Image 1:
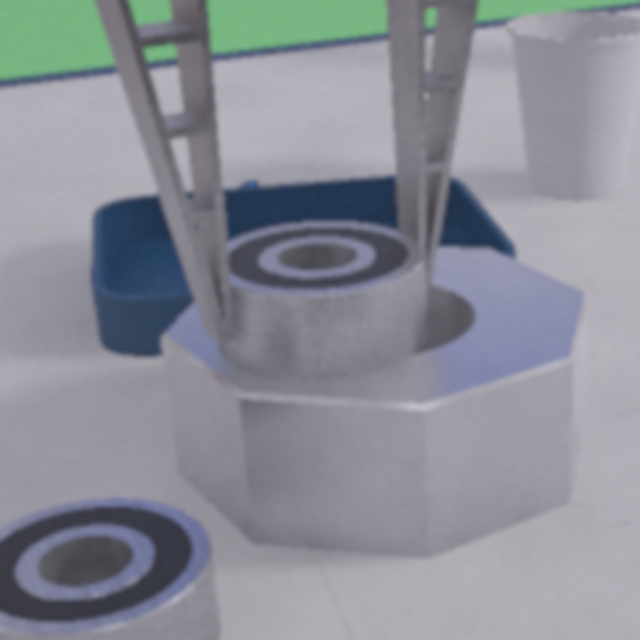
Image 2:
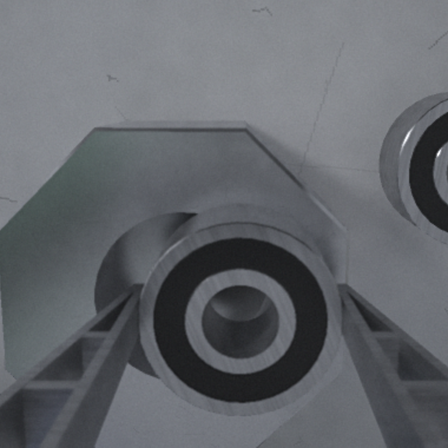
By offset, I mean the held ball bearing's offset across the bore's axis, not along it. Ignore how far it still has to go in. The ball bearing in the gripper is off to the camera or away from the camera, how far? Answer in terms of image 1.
To the camera, 9.6 mm.
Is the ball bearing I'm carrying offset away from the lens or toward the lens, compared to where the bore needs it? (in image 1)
It's offset toward the lens.
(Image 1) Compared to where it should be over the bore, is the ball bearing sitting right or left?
left
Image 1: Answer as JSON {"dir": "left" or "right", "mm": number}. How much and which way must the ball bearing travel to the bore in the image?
{"dir": "right", "mm": 11.2}
